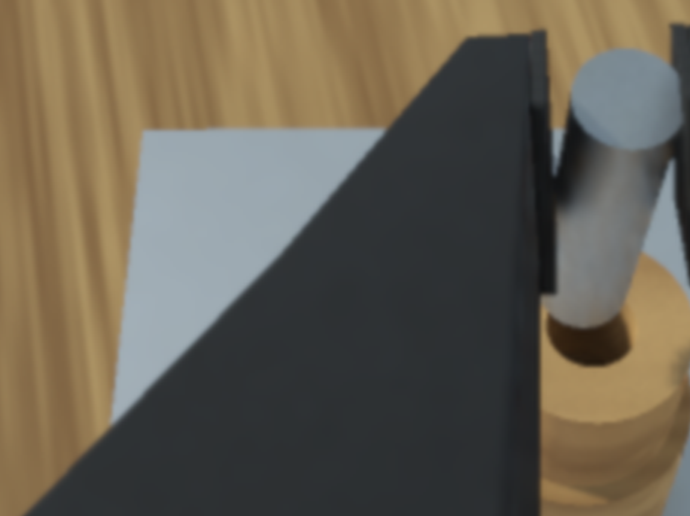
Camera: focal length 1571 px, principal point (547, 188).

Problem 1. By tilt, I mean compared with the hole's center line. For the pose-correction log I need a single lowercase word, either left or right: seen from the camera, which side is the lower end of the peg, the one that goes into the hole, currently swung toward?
left
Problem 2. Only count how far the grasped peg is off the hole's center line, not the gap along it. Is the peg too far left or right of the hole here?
left
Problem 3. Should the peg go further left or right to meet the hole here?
right
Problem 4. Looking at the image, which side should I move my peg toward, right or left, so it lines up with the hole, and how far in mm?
Right, 2 mm
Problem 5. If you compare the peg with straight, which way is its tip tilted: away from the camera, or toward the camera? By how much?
Away from the camera, 7 degrees
